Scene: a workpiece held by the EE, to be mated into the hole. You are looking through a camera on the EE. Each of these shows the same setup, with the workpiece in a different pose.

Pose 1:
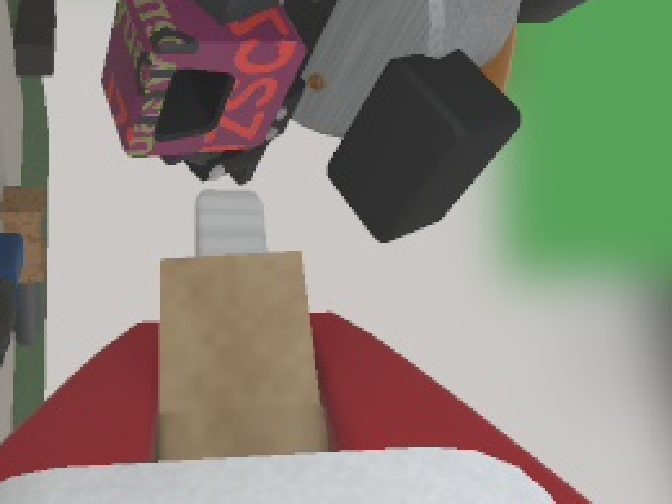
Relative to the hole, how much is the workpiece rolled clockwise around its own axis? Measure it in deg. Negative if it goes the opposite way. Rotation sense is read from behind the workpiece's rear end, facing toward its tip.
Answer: -20

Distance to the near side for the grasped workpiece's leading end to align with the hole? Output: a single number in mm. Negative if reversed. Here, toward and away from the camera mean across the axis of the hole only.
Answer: 0.9

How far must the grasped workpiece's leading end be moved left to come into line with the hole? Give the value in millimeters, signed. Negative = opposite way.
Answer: -1.7
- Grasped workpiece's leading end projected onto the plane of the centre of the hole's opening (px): (188, 111)
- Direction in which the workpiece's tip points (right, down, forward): [-0.05, -0.81, 0.58]

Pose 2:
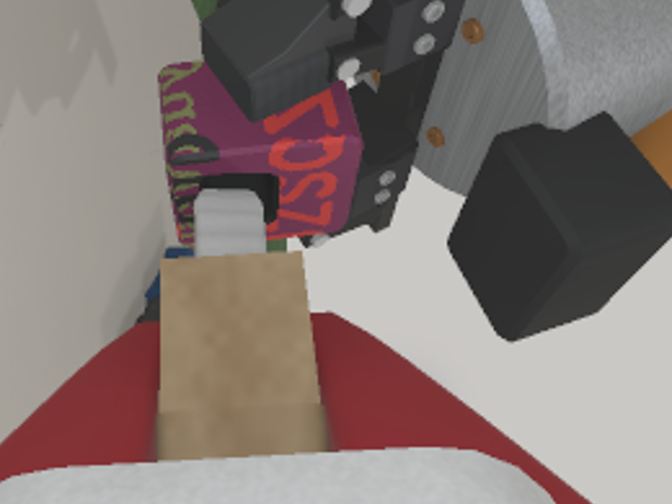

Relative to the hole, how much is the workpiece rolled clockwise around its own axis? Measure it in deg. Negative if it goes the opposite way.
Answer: 0

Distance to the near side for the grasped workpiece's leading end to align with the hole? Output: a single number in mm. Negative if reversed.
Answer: 1.2

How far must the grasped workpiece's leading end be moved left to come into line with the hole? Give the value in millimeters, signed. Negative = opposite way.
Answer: -2.3
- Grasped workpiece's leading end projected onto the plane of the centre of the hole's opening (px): (228, 208)
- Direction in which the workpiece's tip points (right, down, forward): [-0.05, -0.81, 0.58]

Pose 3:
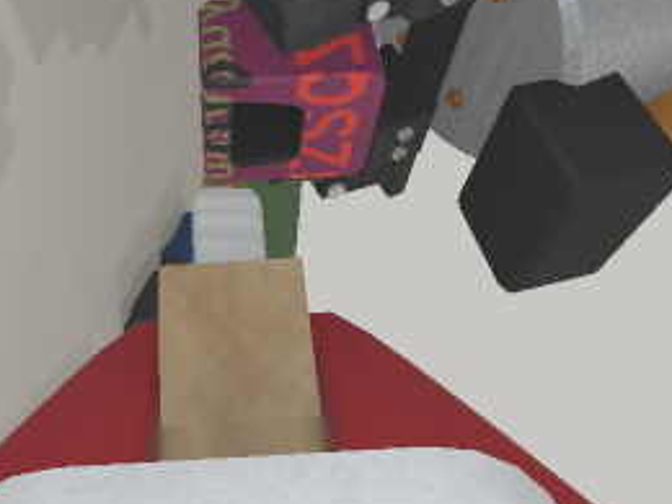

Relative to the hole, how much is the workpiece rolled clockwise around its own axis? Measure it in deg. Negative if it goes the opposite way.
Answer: -2

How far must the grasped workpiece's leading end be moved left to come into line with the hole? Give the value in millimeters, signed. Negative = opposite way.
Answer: -8.8
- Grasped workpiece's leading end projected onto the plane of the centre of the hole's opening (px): (223, 137)
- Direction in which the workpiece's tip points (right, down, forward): [-0.06, -0.85, 0.53]

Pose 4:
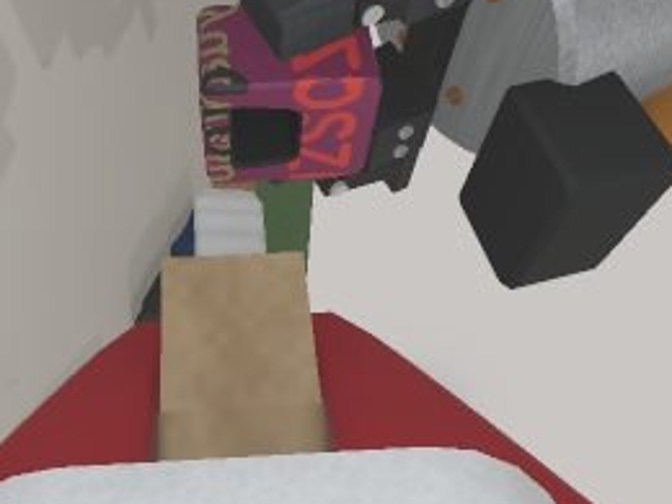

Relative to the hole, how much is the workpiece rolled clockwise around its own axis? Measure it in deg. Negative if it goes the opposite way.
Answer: 1

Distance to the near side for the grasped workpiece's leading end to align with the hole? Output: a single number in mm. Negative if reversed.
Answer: -1.2

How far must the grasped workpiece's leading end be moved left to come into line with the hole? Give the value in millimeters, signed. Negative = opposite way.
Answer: -8.6
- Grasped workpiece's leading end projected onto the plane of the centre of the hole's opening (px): (223, 138)
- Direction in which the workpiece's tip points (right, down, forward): [-0.05, -0.81, 0.58]

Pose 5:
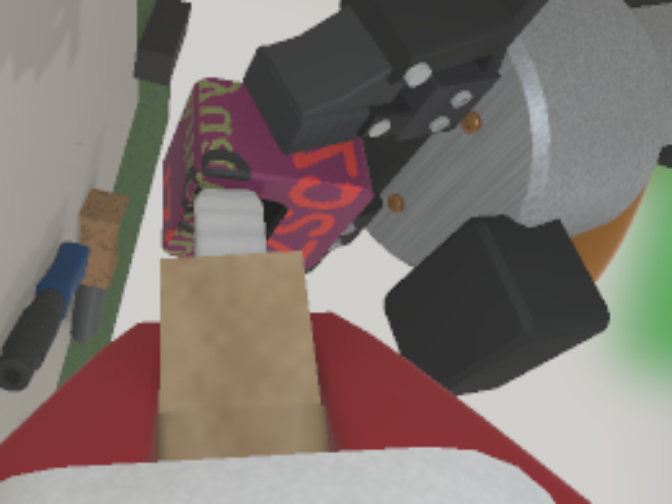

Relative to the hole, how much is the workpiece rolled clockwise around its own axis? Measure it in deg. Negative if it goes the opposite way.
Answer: -19

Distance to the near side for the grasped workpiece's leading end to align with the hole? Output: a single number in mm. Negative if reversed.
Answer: -5.7

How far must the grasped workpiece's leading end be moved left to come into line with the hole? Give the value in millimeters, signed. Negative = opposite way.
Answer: -2.1
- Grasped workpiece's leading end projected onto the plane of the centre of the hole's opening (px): (229, 210)
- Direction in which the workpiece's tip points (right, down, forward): [-0.05, -0.81, 0.58]

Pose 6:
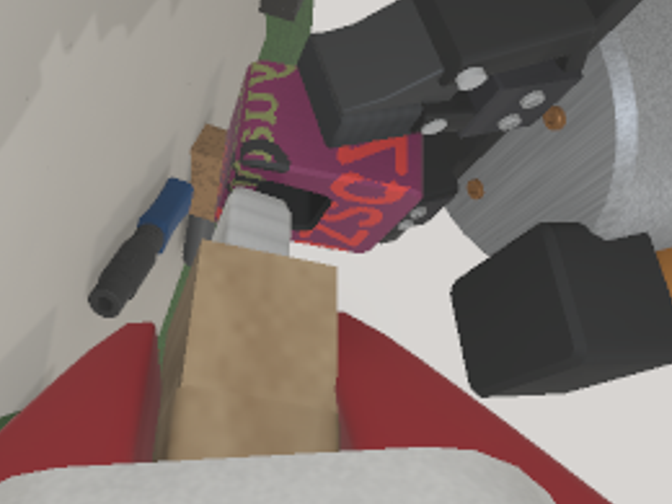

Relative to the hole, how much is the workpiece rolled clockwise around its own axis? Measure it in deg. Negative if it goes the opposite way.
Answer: 3

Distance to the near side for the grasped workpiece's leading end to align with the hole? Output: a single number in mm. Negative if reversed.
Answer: -2.2

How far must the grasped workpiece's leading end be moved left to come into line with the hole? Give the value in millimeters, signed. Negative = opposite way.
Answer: -6.7
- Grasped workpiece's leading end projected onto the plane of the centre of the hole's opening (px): (253, 201)
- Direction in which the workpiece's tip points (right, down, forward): [0.10, -0.77, 0.63]

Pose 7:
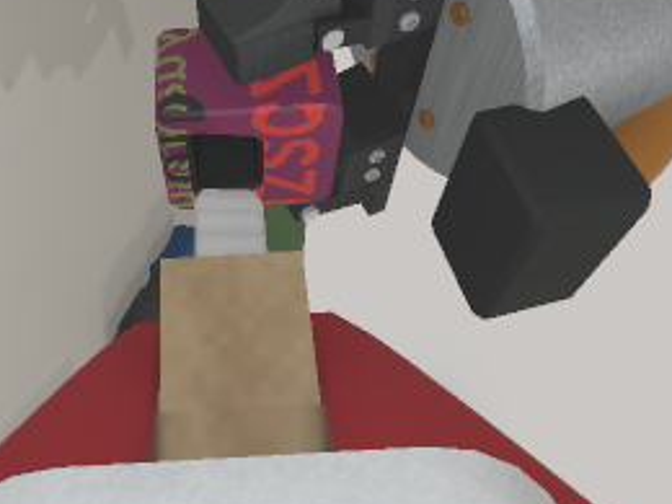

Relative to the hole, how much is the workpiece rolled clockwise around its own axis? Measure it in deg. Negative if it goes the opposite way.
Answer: 0

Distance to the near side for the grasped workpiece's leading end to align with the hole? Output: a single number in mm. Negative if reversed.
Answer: 0.0

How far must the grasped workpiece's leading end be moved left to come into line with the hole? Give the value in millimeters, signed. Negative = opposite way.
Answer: 0.0
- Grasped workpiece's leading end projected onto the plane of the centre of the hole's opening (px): (226, 165)
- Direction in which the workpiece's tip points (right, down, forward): [-0.05, -0.81, 0.58]

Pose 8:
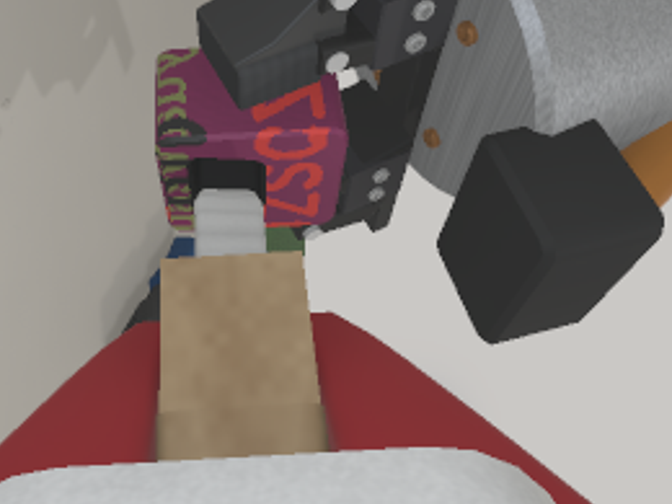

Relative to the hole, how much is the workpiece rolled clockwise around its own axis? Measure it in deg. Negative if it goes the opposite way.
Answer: 0

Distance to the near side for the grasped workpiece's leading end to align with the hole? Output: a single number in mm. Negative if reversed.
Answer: 0.0

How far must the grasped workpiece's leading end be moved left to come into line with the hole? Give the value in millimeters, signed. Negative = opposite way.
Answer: 0.0
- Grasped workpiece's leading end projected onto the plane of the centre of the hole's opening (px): (227, 189)
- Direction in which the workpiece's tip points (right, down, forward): [-0.05, -0.81, 0.58]
